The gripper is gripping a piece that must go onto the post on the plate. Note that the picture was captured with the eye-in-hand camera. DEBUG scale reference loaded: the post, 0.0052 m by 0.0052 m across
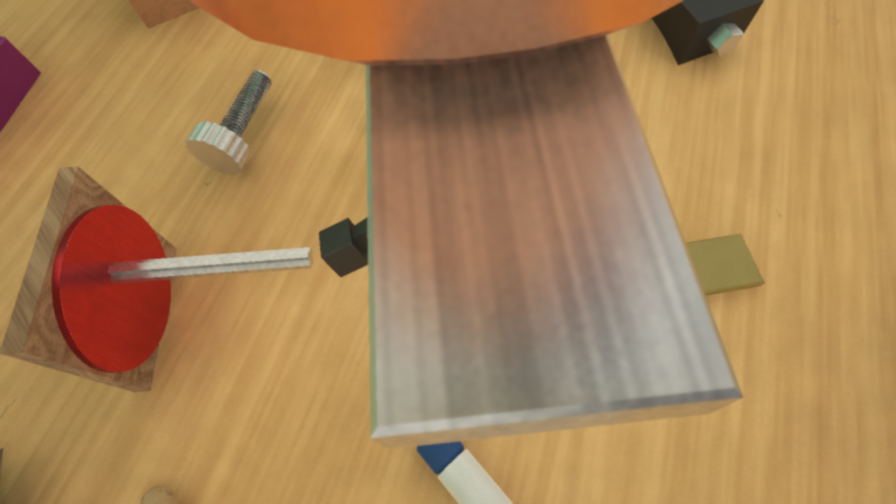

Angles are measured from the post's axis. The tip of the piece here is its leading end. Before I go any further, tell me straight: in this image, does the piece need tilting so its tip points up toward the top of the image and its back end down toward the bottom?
Yes
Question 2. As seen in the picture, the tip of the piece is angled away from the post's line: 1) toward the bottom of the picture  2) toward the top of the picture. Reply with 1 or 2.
1
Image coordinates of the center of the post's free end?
(310, 257)
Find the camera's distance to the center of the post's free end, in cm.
13.5 cm
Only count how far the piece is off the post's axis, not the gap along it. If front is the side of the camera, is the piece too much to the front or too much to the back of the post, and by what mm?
Too much to the front, 5 mm.
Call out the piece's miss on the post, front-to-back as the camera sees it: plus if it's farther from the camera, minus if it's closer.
-5 mm
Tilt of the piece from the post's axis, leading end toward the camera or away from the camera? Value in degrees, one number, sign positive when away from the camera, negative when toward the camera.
8
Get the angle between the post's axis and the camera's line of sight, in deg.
75
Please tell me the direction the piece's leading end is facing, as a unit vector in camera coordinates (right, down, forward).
[-0.90, 0.41, 0.12]
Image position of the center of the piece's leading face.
(329, 255)
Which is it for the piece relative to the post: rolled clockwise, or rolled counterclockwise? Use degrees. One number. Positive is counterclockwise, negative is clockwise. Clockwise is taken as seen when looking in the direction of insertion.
-15
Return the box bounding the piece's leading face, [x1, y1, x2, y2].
[317, 230, 340, 279]
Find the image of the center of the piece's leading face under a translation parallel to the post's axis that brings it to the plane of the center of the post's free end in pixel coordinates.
(305, 256)
